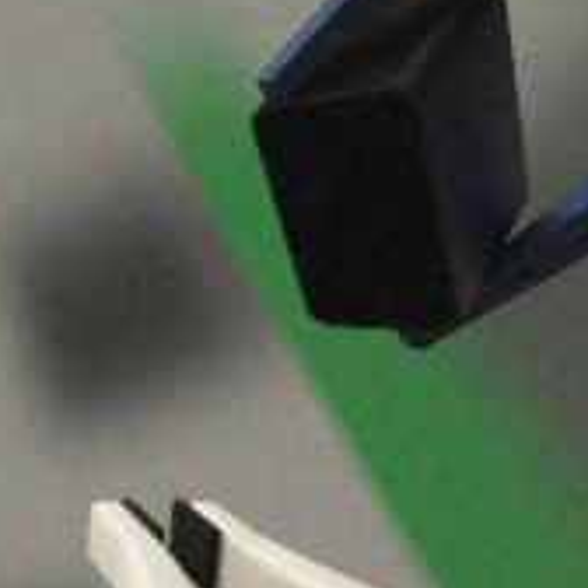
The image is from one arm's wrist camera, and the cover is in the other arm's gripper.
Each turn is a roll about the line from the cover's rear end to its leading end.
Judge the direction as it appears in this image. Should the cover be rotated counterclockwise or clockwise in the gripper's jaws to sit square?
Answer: Counterclockwise
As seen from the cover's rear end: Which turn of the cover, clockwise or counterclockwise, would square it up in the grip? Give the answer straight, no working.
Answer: Clockwise
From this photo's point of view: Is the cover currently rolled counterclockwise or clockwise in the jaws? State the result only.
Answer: Clockwise
